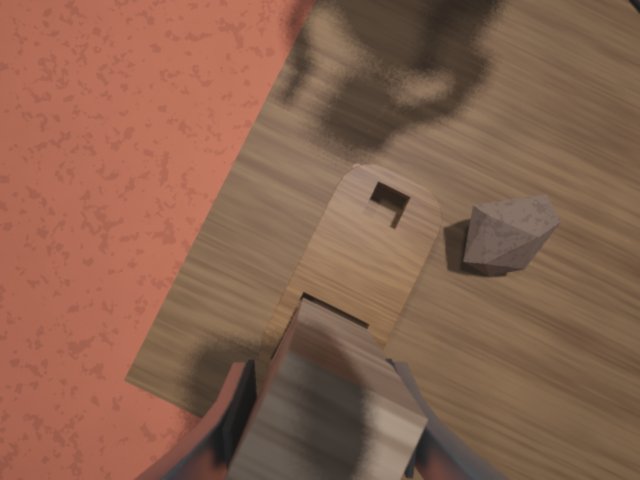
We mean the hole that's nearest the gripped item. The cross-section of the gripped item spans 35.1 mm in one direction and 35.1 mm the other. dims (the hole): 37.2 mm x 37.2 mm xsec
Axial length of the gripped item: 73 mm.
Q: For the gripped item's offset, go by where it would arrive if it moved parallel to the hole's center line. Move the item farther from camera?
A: No
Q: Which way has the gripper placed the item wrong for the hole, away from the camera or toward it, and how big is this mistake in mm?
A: Away from the camera, 0.8 mm.
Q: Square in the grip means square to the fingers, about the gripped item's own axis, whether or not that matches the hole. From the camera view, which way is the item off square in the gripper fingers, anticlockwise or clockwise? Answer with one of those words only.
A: clockwise
